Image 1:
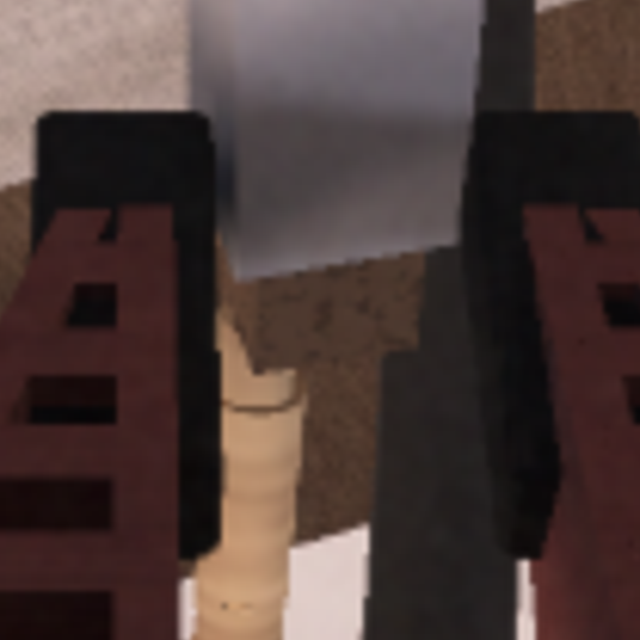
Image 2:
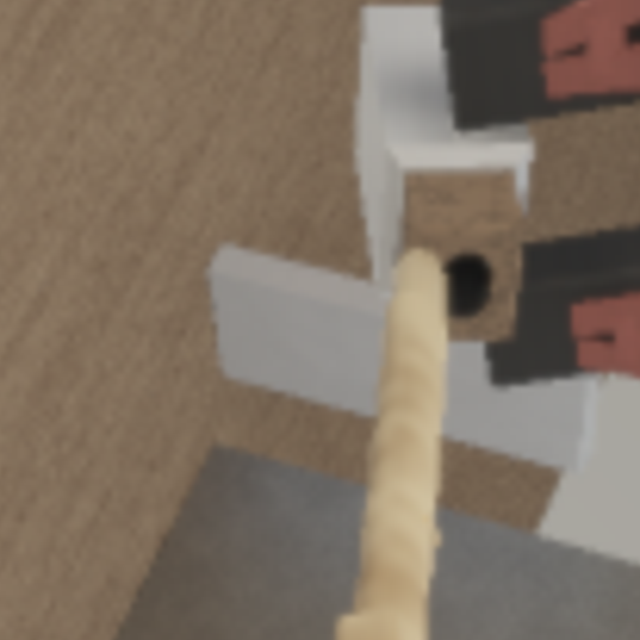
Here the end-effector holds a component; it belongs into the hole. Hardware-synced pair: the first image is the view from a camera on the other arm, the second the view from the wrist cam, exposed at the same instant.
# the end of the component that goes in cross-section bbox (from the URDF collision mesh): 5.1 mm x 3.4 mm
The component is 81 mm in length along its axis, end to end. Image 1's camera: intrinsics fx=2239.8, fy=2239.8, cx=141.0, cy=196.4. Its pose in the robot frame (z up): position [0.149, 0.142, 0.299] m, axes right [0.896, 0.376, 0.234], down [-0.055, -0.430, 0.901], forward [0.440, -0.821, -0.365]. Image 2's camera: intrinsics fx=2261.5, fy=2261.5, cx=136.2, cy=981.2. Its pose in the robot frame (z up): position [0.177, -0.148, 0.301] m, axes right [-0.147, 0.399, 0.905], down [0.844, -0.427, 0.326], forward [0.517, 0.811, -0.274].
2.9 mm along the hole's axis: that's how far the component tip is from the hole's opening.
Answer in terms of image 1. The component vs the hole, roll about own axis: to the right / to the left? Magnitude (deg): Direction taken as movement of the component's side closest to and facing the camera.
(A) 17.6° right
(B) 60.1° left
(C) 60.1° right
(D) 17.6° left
D
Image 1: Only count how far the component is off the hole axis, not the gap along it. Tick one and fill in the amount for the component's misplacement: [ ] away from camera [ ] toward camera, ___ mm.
Away from camera, 3 mm
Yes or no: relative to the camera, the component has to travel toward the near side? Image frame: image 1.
Yes
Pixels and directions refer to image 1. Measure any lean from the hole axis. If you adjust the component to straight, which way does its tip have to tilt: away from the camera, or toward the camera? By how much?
Away from the camera, 7.7 degrees
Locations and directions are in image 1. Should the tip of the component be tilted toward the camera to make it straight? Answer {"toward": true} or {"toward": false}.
{"toward": false}
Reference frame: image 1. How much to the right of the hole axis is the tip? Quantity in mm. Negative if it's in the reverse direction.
-4
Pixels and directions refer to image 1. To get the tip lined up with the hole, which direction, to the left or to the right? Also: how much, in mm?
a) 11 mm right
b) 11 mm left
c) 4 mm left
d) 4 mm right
d
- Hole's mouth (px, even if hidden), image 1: [315, 317]
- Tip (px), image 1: [259, 313]
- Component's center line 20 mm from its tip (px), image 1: [247, 486]
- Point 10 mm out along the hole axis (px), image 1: [311, 426]
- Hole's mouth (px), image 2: [464, 286]
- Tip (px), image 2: [420, 277]
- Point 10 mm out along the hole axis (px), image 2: [478, 356]
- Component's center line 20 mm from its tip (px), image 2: [407, 427]
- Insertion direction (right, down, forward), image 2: [-0.01, -0.74, 0.67]
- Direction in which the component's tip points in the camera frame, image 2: [0.13, -0.74, 0.66]
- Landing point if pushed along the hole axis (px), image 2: [417, 258]
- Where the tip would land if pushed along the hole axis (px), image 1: [259, 280]
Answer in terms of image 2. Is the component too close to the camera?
Yes.
